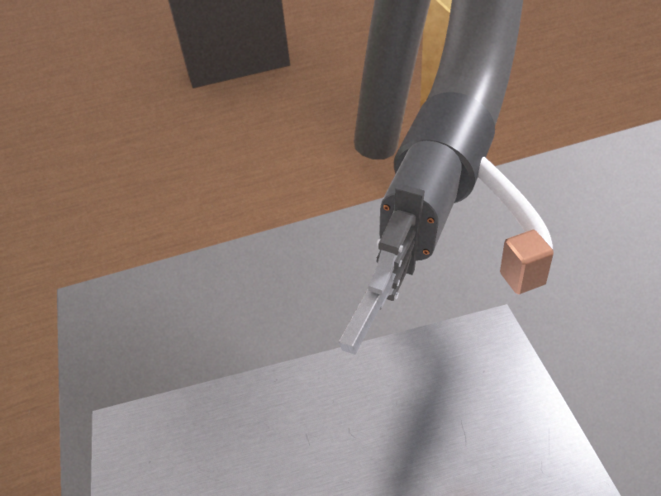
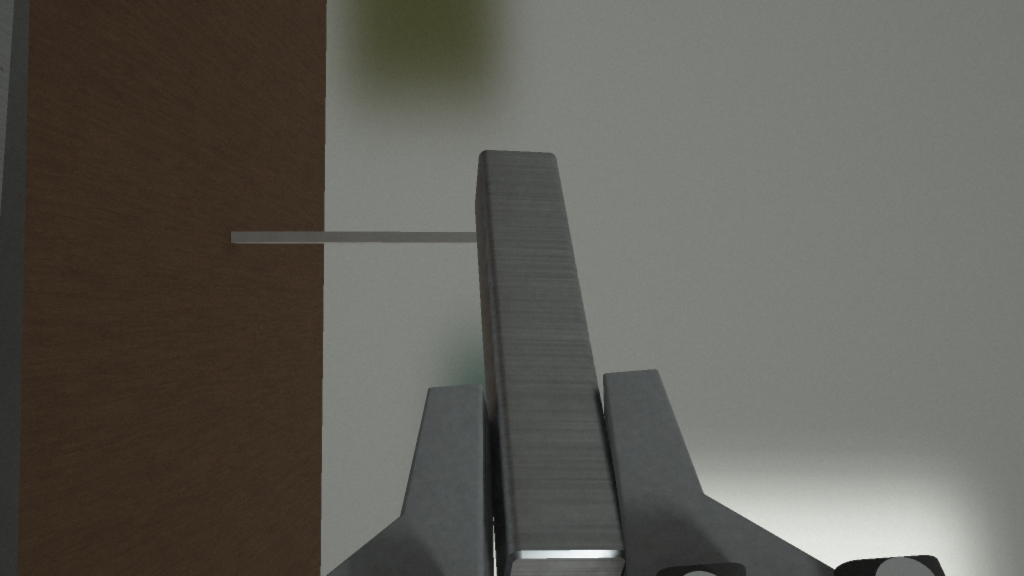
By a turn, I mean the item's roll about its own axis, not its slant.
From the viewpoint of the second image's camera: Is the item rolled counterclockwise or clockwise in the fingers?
clockwise

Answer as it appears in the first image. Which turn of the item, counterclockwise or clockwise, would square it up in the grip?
clockwise

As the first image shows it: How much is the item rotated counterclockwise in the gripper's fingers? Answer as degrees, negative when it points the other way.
11
